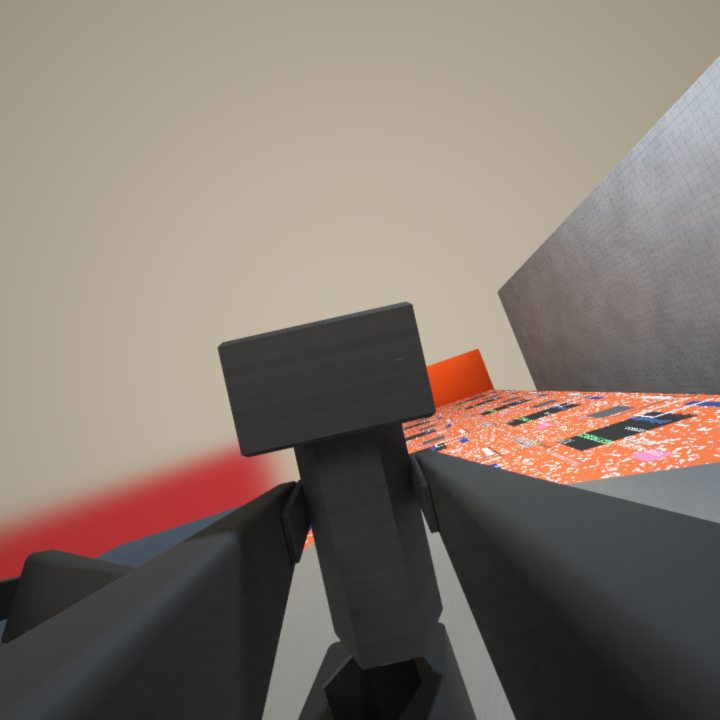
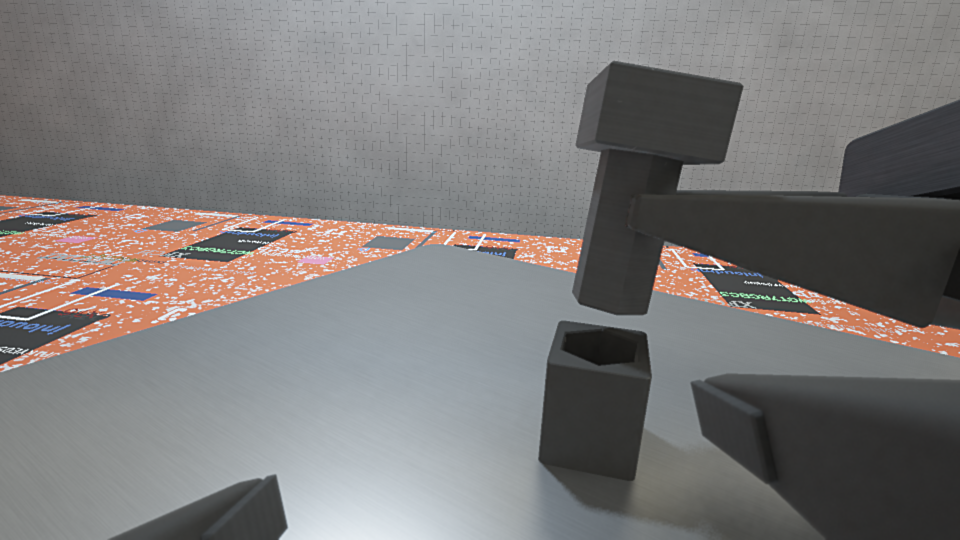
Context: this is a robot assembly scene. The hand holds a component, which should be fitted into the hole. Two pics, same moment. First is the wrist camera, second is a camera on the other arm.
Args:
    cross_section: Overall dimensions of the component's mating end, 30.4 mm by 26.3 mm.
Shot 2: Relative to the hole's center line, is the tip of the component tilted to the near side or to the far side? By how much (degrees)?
Near side, 7.9°
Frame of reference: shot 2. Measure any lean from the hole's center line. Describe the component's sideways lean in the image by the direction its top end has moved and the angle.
Right, 5.1°
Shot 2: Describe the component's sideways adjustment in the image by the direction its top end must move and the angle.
Left, 5.1°
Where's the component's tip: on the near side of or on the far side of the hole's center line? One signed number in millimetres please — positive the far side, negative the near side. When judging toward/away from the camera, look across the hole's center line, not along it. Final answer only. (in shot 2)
9.4
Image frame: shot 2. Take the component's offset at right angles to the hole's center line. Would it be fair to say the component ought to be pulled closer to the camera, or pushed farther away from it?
pulled
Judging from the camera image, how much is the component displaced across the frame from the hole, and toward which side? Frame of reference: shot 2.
0.7 mm toward the right
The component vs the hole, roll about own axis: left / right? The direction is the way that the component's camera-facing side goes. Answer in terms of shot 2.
Right
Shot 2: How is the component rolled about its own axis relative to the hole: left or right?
Right
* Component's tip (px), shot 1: (389, 624)
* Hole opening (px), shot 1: (374, 677)
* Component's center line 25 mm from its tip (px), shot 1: (369, 535)
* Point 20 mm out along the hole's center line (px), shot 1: (351, 603)
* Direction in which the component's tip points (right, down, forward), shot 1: [0.22, 0.98, 0.00]
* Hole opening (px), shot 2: (600, 345)
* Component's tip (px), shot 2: (607, 305)
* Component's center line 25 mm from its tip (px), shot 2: (621, 241)
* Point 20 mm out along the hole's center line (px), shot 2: (606, 296)
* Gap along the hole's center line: 13.2 mm
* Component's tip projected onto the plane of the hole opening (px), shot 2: (603, 336)
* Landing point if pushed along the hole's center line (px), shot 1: (406, 674)
